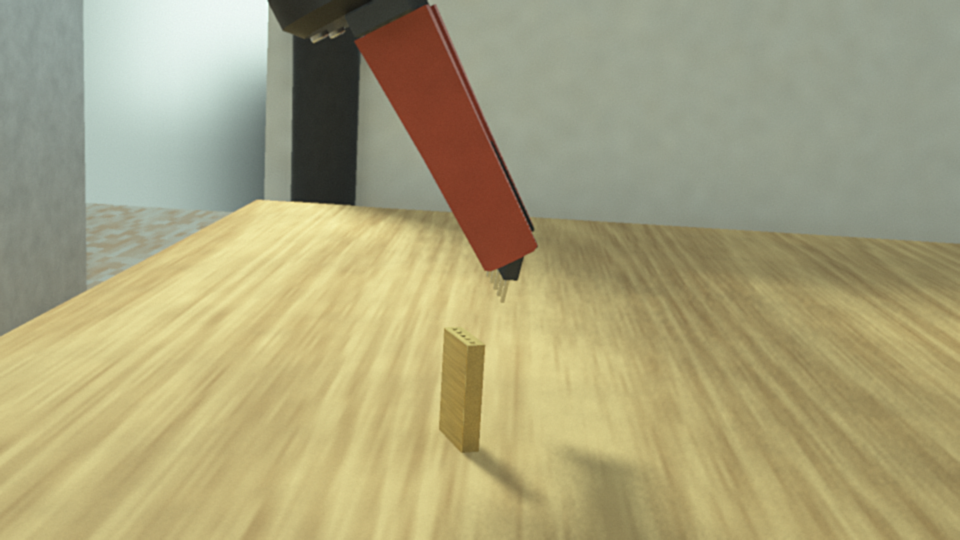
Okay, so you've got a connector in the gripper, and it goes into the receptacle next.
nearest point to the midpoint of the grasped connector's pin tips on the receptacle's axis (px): [465, 313]

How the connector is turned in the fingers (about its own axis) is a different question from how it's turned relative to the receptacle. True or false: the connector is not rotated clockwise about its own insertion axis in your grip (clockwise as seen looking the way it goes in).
True

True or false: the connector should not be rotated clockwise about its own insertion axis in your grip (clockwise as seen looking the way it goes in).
False

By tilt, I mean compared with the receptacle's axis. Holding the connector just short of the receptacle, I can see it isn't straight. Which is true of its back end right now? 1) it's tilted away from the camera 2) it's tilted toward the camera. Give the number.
2

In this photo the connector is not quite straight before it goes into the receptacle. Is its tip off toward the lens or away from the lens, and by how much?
Away from the lens, 19°
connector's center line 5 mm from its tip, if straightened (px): [496, 272]
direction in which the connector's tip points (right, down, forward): [-0.20, 0.85, 0.50]
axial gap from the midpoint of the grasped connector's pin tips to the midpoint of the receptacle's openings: 6.2 mm

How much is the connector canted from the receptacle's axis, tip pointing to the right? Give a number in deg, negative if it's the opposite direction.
-8

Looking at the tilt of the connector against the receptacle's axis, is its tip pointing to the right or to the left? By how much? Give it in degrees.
8 degrees left
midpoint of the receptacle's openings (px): [464, 335]
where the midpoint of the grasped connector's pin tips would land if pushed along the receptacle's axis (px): [493, 309]
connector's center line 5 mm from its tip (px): [498, 274]
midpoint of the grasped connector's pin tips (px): [495, 289]

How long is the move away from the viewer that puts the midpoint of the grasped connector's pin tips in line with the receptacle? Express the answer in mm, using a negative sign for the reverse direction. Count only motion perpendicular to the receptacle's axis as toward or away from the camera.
-33.5

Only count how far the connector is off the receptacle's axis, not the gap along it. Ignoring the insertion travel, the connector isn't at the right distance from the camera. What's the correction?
Bring it closer to the camera.
